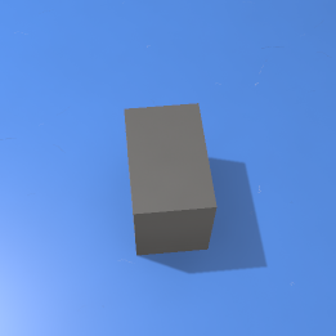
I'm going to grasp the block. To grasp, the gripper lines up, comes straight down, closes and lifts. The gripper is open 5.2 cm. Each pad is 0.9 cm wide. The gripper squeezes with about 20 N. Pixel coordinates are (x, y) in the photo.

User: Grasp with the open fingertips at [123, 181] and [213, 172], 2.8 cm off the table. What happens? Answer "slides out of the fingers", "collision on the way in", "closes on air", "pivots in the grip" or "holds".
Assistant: holds
